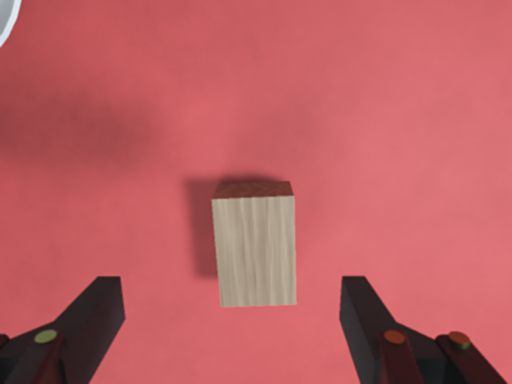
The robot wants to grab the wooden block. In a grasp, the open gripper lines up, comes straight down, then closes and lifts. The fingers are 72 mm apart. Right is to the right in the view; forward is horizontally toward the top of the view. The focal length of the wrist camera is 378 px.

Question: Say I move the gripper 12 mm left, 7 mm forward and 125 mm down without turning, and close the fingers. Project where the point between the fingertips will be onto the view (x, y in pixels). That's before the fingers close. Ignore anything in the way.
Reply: (227, 180)

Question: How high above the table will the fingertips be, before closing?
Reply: 13 mm

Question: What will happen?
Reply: A finger hits the wooden block on the way in.
